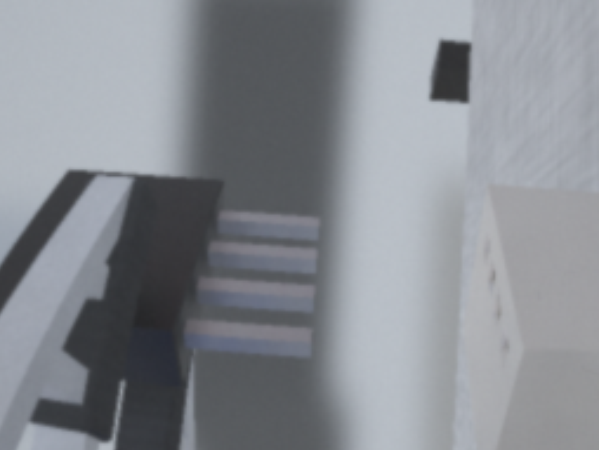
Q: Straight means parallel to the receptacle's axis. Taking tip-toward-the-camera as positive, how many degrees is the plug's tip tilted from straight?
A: -6 degrees
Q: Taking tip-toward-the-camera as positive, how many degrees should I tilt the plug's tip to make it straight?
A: 6 degrees
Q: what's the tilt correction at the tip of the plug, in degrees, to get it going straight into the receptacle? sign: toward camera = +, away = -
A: +6°
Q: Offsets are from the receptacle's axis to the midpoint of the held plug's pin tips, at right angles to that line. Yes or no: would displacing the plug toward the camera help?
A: No
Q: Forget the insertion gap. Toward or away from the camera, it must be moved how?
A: Away from the camera
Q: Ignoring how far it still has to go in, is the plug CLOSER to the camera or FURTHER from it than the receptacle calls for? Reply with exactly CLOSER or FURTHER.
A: CLOSER
